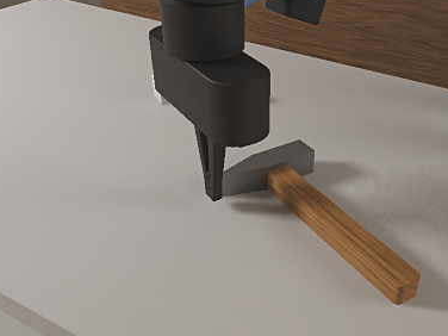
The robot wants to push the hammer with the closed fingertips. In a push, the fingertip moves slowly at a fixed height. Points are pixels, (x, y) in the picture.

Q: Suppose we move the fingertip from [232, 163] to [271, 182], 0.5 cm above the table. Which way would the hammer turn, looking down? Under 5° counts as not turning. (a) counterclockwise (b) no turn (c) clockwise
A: a
